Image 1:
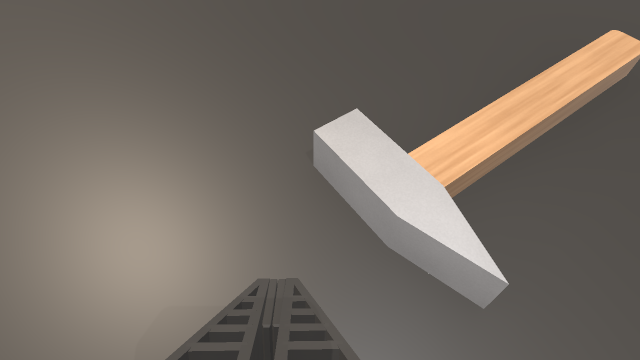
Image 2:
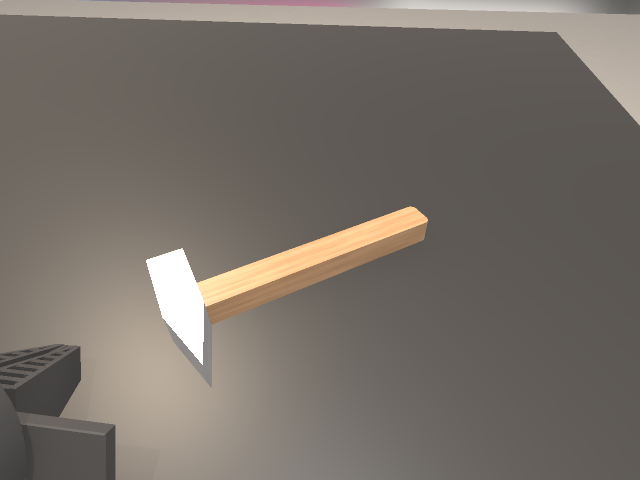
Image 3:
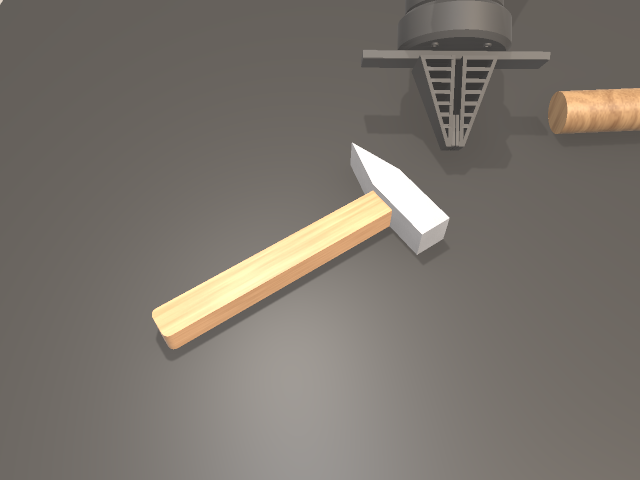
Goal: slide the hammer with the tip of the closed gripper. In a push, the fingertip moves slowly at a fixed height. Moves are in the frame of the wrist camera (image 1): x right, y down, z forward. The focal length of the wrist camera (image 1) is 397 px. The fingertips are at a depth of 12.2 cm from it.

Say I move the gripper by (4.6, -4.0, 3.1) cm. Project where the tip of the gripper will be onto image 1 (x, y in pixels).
(406, 174)

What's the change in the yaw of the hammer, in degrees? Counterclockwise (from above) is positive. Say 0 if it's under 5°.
0
